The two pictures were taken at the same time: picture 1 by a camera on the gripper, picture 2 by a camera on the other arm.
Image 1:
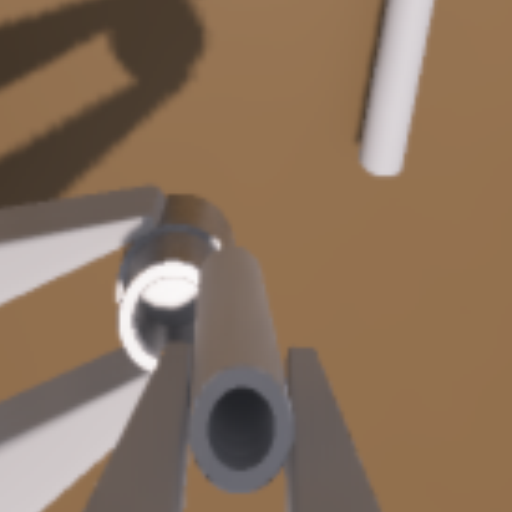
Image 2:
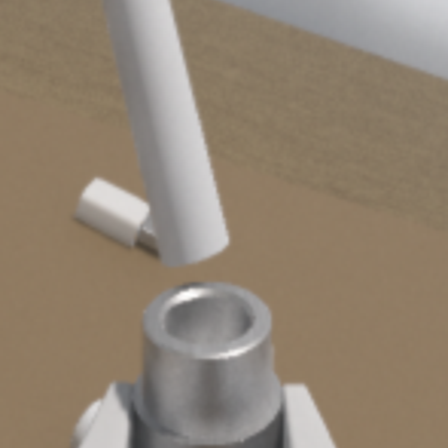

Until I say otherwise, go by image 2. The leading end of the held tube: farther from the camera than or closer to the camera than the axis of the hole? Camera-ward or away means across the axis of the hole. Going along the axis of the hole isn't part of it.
Farther
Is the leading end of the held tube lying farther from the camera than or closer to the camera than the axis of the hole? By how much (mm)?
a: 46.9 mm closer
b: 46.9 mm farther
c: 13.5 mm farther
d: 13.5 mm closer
c
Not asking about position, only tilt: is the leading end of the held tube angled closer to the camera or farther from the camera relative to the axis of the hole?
Closer
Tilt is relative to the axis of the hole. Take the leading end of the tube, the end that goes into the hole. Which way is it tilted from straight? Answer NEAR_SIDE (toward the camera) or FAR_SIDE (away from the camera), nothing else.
NEAR_SIDE
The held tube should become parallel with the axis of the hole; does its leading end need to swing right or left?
Left
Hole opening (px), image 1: [171, 319]
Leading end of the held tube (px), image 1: [230, 283]
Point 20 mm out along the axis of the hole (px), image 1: [162, 388]
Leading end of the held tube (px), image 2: [195, 250]
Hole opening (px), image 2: [206, 315]
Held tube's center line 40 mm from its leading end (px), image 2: [139, 16]
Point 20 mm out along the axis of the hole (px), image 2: [205, 182]
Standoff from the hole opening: 3.2 mm
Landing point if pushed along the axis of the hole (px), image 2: [195, 270]
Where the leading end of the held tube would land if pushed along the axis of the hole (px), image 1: [230, 274]
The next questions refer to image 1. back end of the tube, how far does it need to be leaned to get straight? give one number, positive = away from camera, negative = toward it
+18°
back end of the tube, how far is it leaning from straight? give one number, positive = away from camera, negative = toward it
-18°
